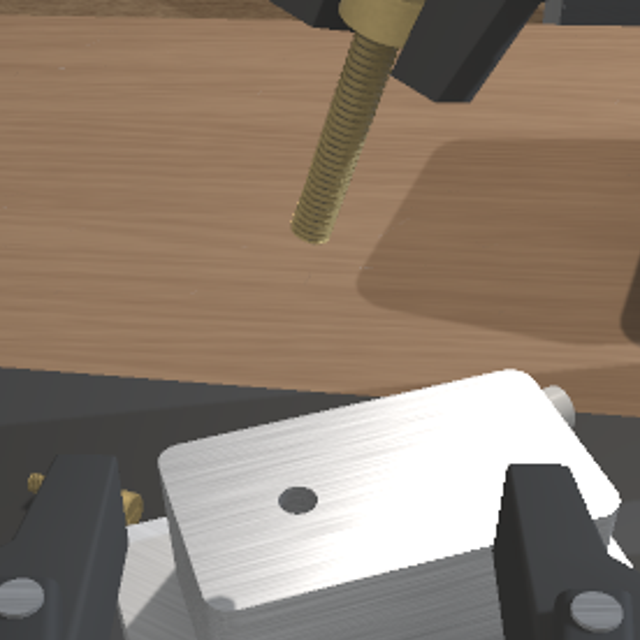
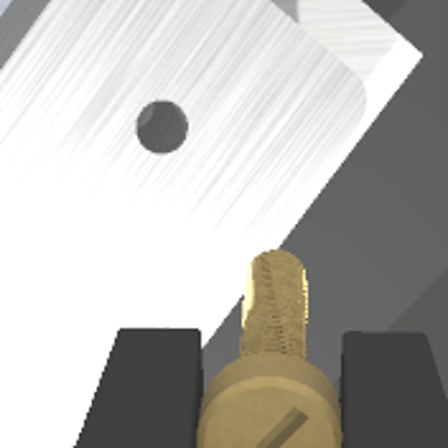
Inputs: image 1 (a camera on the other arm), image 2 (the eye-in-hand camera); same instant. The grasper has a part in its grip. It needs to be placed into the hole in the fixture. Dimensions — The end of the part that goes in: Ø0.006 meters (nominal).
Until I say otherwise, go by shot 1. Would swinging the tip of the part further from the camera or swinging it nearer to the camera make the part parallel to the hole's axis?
nearer

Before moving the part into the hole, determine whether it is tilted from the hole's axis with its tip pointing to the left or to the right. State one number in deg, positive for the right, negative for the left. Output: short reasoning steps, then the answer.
Tip at [309, 232]
30 mm back along its center line: [381, 26]
If it were straight, that would be at [304, 12]
The difference has a component of 77.2 px to the right
At about 8.24 px/mm, that's 77.2 / 8.24 = 9.4 mm
Its back end leans asin(9.4 / 30) = 18° that way, so its tip points to the left
So: -18

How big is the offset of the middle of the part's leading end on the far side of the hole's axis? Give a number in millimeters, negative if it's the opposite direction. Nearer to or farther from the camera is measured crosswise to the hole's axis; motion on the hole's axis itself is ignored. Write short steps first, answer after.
Shot 1: tip at [309, 232], hole at [297, 500]
Shot 2: tip at [276, 276], hole at [162, 127]
Let g be the gap along the axis, d the offset away from shot 1's camera, and s the offset to the right in shot 1
s ≈ 3.2 mm
In shot 1 it looks 37.6 mm out along the axis: 0.72 g + 0.7 d - 0.01 s = 37.6
In shot 2 it looks 17.2 mm out along the axis: 0.24 g + 0.91 d - 0.33 s = 17.2
Solving: g = 44.1 mm, d = 8.4 mm
So: 8.4
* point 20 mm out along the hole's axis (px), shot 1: [293, 406]
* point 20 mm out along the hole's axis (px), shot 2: [198, 152]
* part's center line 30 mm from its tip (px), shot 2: [270, 413]
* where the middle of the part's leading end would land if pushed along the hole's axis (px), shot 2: [178, 194]
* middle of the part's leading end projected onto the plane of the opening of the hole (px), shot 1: [315, 467]
